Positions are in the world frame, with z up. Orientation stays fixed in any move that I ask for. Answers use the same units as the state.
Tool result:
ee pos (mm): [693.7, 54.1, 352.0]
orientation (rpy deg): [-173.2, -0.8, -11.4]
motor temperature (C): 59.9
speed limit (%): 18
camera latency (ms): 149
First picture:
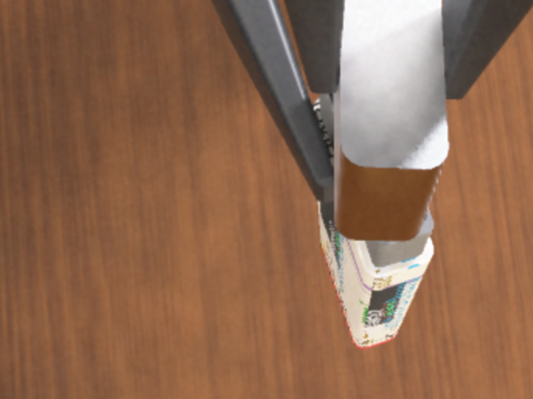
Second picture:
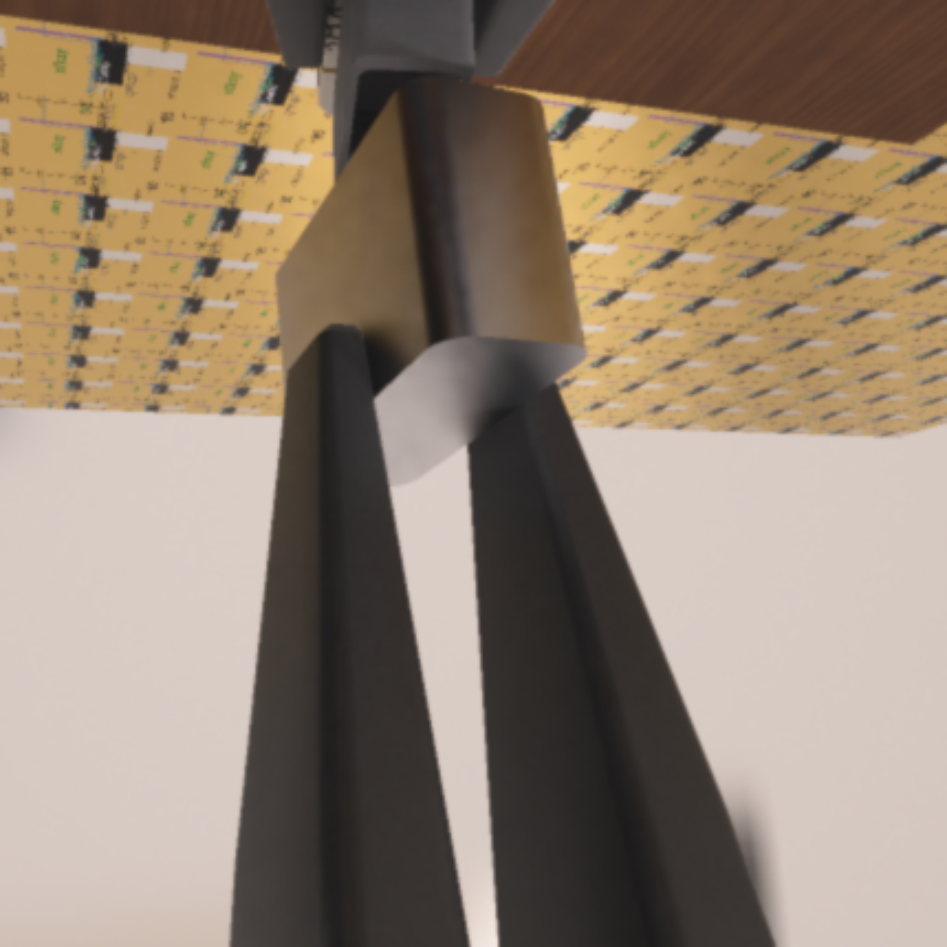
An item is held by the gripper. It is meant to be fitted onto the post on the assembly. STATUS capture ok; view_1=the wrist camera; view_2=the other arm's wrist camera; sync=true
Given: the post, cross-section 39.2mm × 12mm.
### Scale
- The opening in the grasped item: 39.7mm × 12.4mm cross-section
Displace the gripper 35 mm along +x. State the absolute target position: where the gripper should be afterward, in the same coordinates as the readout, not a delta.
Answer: [728.7, 54.1, 352.0]
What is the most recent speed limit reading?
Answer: 18%
